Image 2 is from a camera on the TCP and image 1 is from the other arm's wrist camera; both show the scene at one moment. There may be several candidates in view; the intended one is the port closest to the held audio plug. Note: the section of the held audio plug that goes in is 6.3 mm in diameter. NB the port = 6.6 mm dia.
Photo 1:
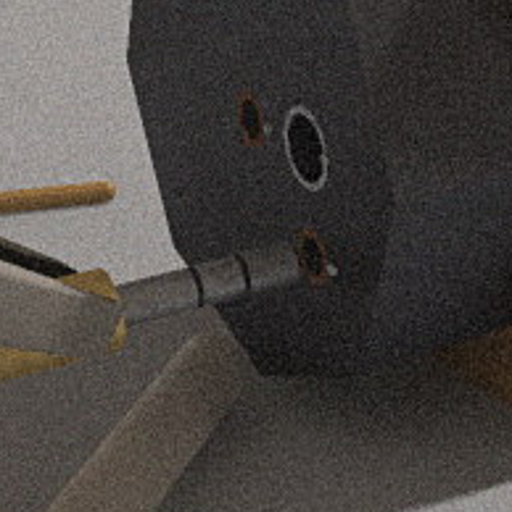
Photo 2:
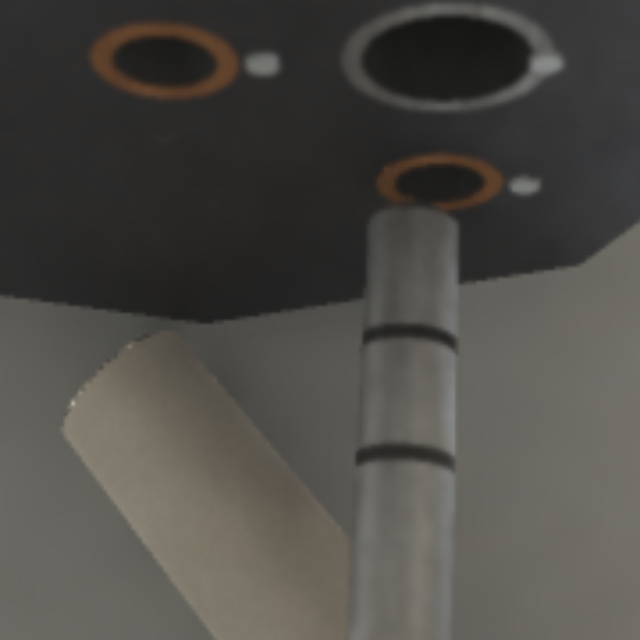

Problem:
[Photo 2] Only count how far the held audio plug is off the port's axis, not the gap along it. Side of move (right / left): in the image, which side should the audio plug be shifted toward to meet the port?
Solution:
Right
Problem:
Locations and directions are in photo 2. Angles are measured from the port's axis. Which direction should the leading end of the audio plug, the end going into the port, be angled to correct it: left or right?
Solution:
left
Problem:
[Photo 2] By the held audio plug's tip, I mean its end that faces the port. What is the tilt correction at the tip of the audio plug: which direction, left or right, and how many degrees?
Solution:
Left, 3.2°
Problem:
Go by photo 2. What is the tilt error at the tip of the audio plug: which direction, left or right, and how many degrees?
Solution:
Right, 3.2°
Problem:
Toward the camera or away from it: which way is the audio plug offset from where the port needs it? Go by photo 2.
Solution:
Away
